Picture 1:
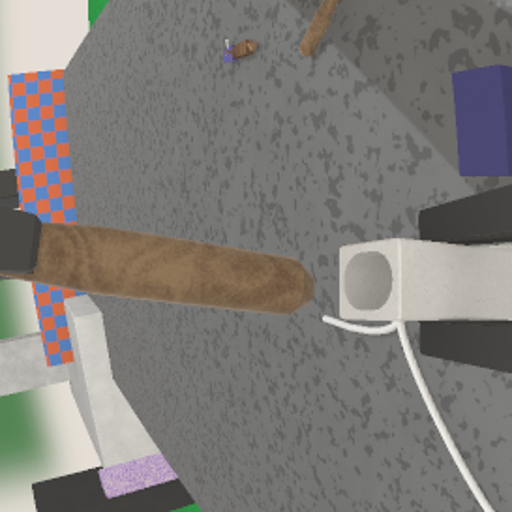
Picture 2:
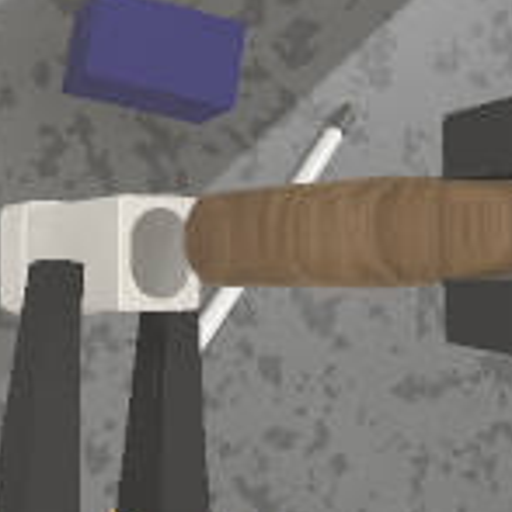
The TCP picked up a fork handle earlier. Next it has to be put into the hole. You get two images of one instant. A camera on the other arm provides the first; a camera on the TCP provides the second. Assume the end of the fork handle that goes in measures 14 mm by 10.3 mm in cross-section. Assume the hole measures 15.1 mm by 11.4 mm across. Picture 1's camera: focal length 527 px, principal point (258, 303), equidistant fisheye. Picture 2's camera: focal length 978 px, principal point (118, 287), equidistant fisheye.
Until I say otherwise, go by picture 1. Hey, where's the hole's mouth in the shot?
(366, 280)
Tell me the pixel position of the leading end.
(301, 289)
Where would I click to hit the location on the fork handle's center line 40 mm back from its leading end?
(81, 258)
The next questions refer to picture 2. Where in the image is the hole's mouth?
(160, 253)
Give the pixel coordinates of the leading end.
(198, 239)
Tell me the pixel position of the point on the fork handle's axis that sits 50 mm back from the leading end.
(476, 228)
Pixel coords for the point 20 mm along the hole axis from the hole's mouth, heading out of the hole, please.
(231, 250)
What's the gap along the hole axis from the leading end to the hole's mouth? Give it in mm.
14.0 mm
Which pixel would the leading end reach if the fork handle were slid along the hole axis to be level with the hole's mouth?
(151, 242)
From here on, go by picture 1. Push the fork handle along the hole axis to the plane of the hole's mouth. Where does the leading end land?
(361, 290)
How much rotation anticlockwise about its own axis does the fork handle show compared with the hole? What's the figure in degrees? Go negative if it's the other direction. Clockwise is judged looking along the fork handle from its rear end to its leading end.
0
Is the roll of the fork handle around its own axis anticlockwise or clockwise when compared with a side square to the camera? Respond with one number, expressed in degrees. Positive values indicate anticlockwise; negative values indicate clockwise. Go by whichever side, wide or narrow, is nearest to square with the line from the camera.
6
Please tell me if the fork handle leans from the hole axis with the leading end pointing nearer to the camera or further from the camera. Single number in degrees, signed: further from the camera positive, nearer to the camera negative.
0
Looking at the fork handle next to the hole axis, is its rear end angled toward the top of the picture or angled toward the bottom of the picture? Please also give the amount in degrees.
up, 6°
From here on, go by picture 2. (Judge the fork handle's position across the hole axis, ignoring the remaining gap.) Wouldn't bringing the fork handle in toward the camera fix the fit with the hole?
No
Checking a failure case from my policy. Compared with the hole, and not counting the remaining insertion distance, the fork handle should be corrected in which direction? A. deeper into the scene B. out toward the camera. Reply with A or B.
A
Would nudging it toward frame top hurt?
Yes
